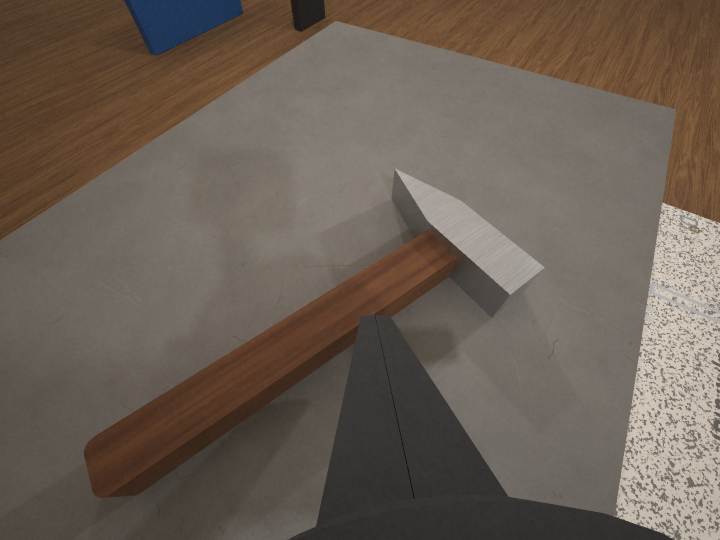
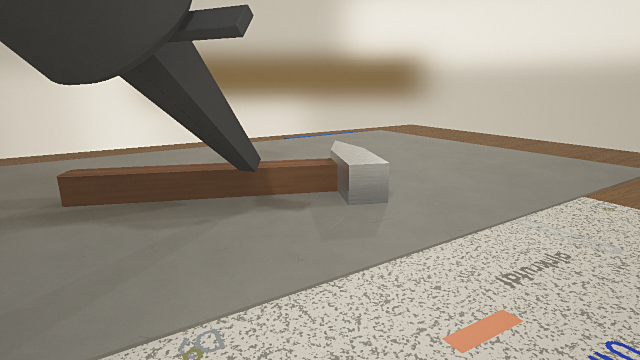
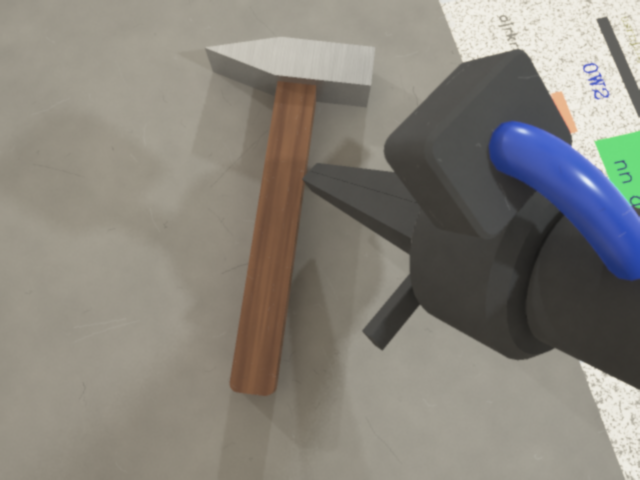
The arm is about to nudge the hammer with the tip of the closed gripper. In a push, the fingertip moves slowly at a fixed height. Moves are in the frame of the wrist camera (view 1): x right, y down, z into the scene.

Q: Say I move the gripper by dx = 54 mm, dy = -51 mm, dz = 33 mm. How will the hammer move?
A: It slides along with almost no turn.

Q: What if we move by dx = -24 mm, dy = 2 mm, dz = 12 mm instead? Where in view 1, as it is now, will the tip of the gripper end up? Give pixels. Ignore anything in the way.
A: (330, 323)

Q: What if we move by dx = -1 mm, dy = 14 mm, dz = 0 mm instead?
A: (372, 350)
